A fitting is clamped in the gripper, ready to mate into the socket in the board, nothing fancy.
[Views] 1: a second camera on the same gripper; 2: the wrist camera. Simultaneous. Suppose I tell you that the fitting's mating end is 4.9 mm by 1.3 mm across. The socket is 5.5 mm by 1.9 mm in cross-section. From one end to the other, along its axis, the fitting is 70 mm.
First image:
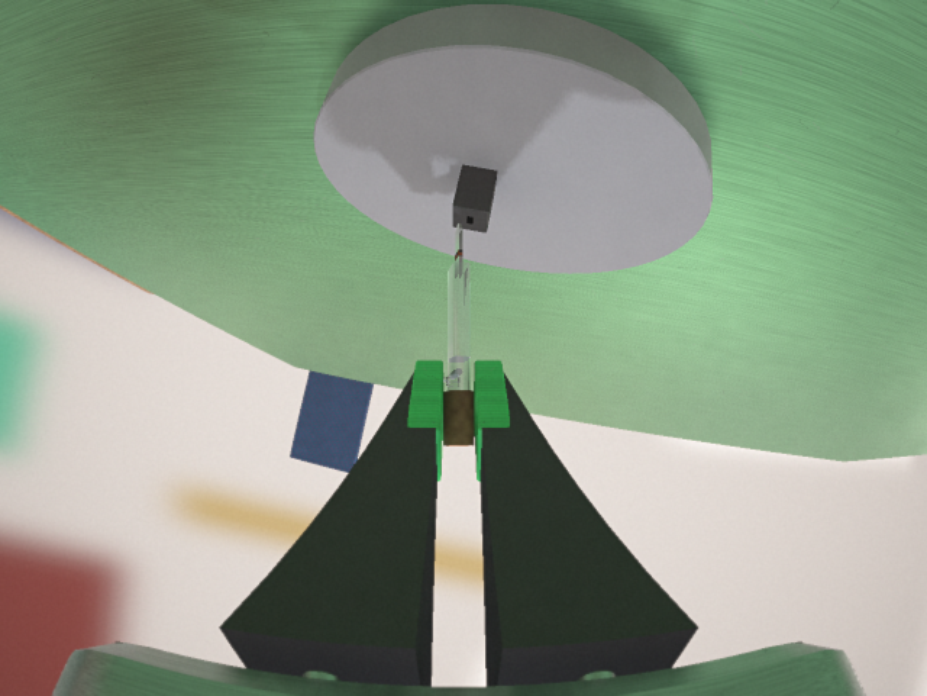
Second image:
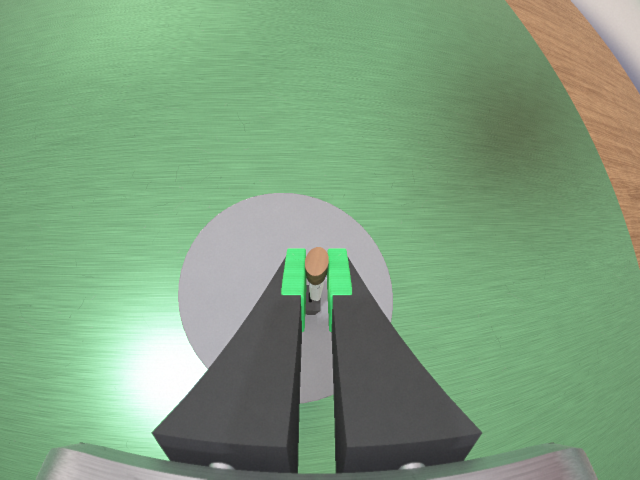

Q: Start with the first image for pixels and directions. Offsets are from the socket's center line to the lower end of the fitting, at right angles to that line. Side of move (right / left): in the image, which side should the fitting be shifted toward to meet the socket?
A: Right

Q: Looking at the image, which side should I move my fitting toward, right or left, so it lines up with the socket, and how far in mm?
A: Right, 3.2 mm

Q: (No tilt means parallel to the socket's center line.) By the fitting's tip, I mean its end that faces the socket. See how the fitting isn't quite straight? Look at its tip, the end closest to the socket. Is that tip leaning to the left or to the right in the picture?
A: Left
